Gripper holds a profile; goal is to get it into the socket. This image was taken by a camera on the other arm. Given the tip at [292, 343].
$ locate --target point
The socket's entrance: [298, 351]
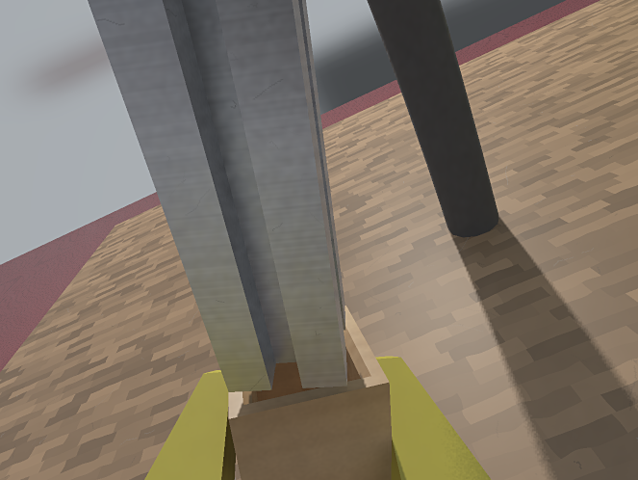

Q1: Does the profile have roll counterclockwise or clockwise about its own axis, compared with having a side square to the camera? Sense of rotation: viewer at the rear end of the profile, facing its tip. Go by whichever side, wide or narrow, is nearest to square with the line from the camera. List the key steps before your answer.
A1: Across its tip, its midline runs from [240, 347] to [346, 340]
Square to the camera, that would run from [239, 357] to [344, 330]
So it's rolled about 15° clockwise
=> clockwise
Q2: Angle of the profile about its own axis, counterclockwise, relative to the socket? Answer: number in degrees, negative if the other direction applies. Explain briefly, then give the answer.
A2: Across its tip, its midline runs from [240, 347] to [346, 340]
Matched to the socket, that would run from [239, 358] to [343, 329]
So it's rolled about 15° clockwise
=> -15
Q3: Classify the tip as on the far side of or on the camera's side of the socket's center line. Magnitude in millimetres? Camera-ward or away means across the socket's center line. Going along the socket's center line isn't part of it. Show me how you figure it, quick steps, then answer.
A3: Tip at [292, 343], socket at [298, 351]
Gap along the axis ≈ 4.7 mm
Pushed straight in, it lands at [296, 371]
Its miss has a component of 19.4 px towards the camera
Scale that way ≈ 4.22 px/mm
Offset = 19.4 / 4.22 = 4.6 mm
=> 4.6 mm to the camera's side
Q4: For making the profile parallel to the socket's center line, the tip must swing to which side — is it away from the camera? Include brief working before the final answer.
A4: If it were straight, the profile would be seen about 56° from end-on
It's seen about 45° from end-on
Its rear end leans 56 - 45 = 11° towards the camera, so its tip points away from the camera
=> no
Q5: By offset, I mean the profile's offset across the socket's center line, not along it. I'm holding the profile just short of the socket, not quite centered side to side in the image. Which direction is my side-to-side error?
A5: Leftward.
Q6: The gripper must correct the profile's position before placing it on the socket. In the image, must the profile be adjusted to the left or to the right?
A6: To the right
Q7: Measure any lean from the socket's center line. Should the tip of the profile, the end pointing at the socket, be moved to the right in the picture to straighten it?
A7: No
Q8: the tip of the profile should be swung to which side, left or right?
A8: left
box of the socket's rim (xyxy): [246, 317, 360, 397]
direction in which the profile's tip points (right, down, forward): [0.13, 0.86, 0.49]
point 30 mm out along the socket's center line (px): [273, 158]
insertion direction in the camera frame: [0.09, 0.94, 0.32]
